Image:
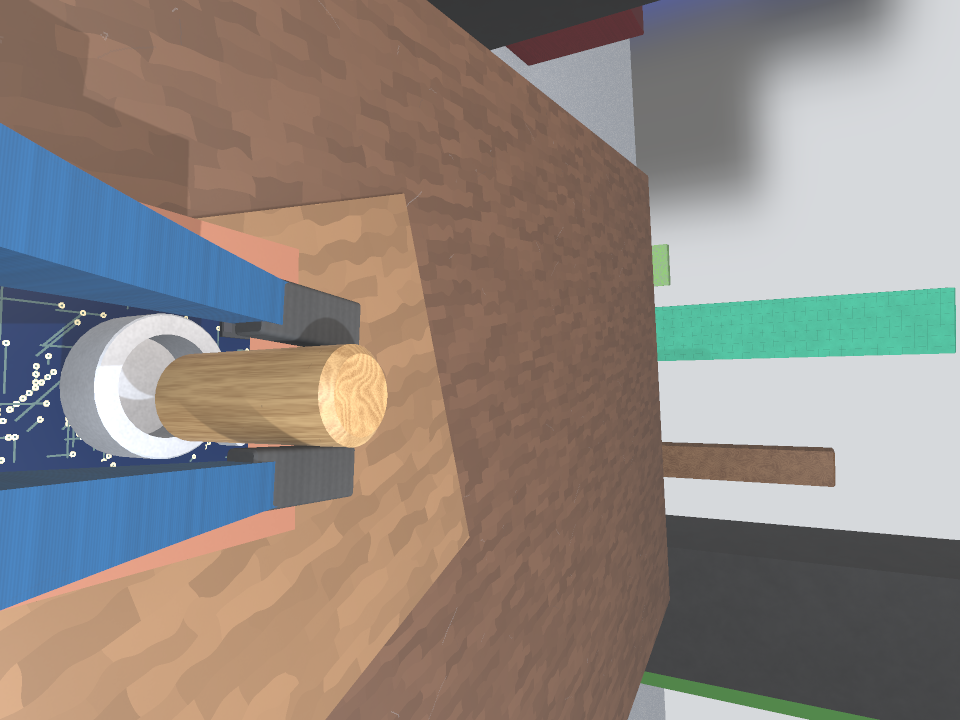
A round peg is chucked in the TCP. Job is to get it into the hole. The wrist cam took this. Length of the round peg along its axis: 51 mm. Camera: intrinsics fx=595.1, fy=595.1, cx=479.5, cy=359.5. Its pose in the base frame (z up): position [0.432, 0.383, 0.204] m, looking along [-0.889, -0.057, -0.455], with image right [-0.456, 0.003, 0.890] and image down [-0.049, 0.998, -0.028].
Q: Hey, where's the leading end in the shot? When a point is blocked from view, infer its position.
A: x=190, y=397

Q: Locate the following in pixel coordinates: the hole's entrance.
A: x=169, y=385

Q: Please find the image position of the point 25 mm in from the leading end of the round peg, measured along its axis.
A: x=267, y=396

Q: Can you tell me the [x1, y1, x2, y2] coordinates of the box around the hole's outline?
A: [118, 334, 213, 437]

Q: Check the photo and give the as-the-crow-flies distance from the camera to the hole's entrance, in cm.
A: 15.4 cm

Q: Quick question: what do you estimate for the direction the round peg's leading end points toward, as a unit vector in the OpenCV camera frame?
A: [-0.89, 0.04, 0.46]

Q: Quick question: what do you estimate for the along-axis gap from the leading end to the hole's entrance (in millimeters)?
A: 0.2

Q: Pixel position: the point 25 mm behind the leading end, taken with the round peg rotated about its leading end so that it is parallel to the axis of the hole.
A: x=267, y=397

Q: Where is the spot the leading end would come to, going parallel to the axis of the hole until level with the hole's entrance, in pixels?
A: x=189, y=397

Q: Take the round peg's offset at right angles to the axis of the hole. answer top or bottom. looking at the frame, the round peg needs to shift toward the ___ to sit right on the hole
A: top

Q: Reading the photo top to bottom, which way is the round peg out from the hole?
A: Toward the bottom

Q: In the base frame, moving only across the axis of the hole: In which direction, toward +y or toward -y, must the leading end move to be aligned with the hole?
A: -y

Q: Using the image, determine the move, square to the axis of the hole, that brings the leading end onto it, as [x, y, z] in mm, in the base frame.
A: [5.2, -2.7, 0.0]

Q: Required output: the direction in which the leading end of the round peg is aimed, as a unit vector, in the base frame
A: [-0.01, 0.01, -1.00]

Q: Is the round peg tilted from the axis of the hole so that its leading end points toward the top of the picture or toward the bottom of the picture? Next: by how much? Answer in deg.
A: 1° down

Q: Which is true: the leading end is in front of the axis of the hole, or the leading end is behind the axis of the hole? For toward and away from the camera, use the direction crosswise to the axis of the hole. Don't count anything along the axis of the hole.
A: behind

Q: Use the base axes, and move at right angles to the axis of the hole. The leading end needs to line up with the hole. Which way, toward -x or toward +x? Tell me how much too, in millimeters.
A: 5.2 mm +x
